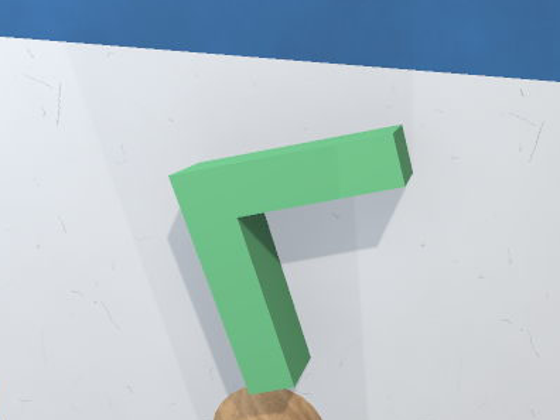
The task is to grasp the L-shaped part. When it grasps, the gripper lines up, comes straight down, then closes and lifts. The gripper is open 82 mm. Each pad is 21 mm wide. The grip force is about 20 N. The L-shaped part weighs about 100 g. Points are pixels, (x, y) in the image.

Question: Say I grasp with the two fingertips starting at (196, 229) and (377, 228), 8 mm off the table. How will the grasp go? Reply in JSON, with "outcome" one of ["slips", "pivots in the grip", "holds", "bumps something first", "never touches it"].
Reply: {"outcome": "holds"}
